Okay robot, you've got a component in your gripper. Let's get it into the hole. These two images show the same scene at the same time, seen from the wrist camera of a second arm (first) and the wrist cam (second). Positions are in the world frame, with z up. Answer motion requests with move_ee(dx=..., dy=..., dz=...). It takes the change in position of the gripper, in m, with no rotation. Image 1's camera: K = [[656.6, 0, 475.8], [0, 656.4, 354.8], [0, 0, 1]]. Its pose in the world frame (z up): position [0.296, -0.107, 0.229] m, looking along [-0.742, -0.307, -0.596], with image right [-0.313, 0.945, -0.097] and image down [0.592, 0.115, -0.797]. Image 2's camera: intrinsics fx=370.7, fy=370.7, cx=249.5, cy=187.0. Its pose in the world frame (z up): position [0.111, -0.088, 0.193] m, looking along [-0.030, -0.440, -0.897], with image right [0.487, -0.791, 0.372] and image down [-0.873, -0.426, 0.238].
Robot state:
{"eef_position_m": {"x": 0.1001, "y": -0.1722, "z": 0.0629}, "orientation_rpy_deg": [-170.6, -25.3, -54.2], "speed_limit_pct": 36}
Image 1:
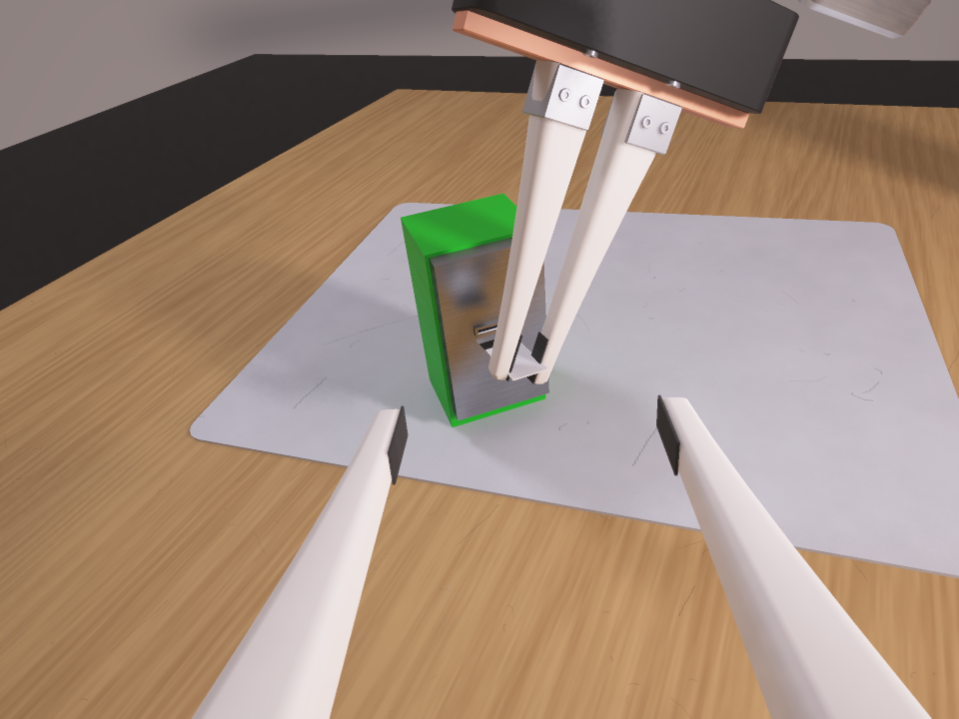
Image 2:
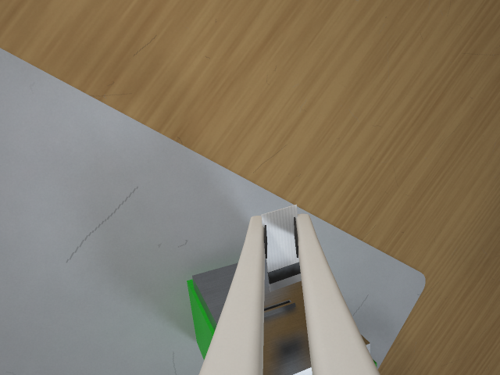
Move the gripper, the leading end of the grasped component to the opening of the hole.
move_ee(dx=-0.0118, dy=-0.0028, dz=-0.0040)
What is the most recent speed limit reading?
36%
